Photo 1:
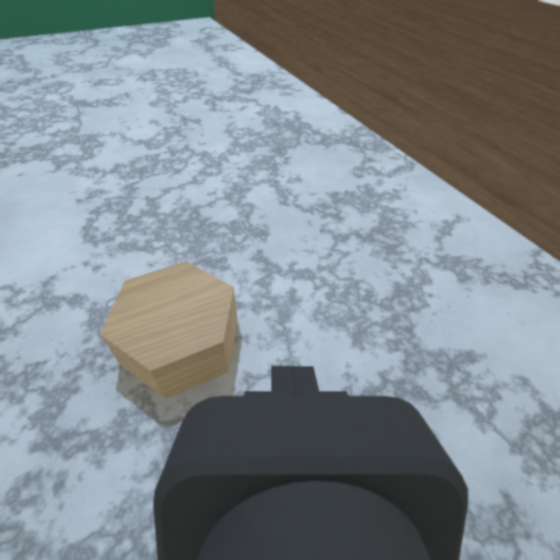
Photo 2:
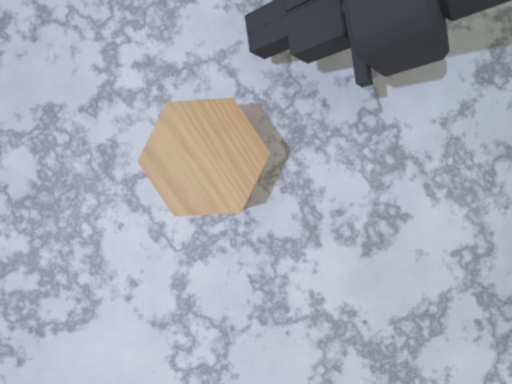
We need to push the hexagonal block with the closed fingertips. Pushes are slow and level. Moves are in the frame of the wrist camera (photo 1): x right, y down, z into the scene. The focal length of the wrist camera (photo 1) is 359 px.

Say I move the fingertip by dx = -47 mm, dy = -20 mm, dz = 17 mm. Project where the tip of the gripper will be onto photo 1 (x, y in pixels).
[203, 333]

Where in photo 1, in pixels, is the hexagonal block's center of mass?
[176, 326]

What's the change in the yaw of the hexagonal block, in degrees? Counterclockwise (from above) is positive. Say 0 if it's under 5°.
0
